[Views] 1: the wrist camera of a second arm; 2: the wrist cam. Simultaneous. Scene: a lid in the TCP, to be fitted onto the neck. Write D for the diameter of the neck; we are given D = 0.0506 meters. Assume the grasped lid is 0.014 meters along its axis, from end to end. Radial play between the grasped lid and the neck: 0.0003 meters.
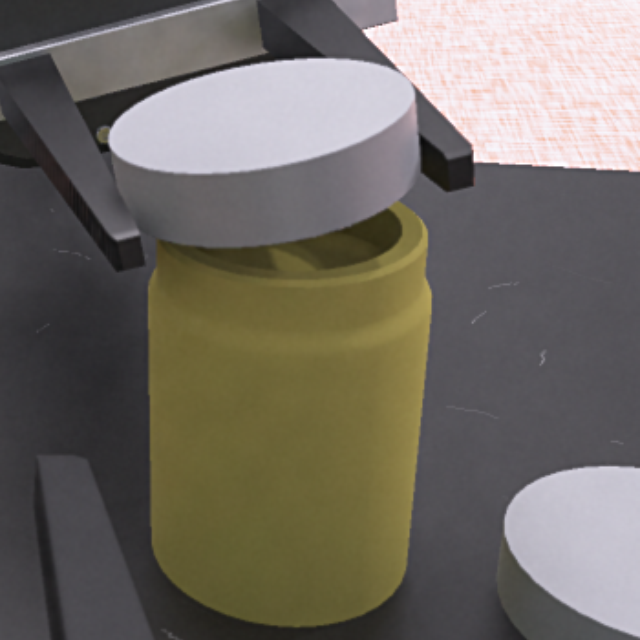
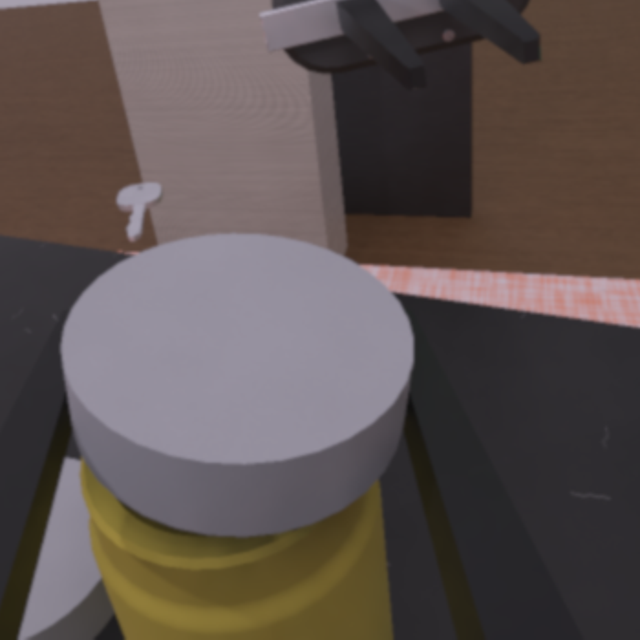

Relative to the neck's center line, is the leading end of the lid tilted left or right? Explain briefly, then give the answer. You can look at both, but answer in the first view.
Leading end at [265, 181]
10 mm back along its center line: [258, 133]
If it were straight, that would be at [267, 132]
The difference has a component of 8.4 px left
At about 5.52 px/mm, that's 8.4 / 5.52 = 1.5 mm
Its tail end leans asin(1.5 / 10) = 9° that way, so its leading end points right
Final answer: Right

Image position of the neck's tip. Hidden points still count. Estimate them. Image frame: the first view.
[288, 224]

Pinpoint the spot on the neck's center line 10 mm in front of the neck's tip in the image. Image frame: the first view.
[290, 176]

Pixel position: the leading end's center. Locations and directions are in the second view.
[237, 391]

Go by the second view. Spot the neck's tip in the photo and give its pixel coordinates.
[219, 431]

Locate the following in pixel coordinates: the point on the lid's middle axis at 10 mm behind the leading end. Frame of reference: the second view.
[237, 345]

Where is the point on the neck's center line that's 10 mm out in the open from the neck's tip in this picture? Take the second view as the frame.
[210, 389]

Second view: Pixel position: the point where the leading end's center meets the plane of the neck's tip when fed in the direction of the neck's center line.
[245, 430]

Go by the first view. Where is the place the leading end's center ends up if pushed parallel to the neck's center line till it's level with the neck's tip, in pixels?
[264, 225]

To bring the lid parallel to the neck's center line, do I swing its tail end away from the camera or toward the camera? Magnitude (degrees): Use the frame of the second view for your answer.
Away, 3°

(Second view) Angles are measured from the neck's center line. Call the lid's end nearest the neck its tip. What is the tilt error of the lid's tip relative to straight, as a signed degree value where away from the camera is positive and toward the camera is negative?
+3°
